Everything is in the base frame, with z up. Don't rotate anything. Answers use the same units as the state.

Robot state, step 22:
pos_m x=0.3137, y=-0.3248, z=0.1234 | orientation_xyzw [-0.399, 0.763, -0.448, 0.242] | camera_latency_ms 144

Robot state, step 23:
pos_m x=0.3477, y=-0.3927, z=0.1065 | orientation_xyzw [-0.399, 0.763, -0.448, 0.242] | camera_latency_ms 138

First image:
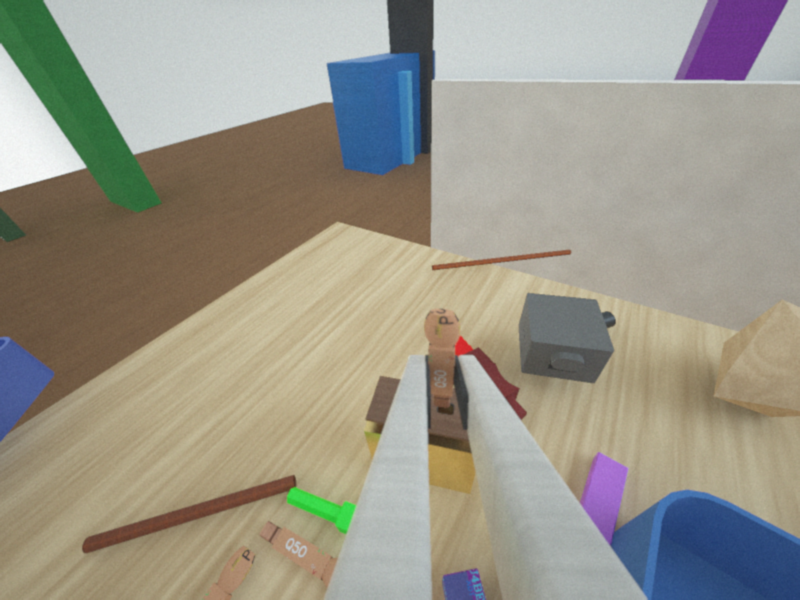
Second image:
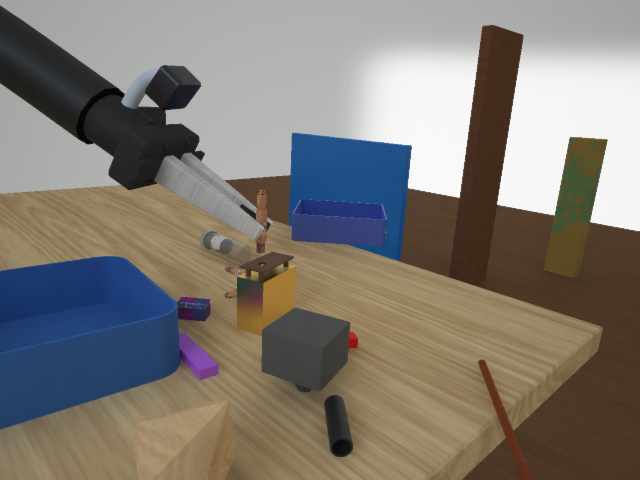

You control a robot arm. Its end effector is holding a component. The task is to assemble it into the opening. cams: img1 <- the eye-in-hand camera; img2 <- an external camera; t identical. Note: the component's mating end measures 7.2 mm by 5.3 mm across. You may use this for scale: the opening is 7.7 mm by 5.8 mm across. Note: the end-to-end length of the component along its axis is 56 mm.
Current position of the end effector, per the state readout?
x=0.3477, y=-0.3927, z=0.1065
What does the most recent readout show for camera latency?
138 ms
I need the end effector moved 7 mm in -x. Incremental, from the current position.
x=-0.0070, y=0.0000, z=0.0000
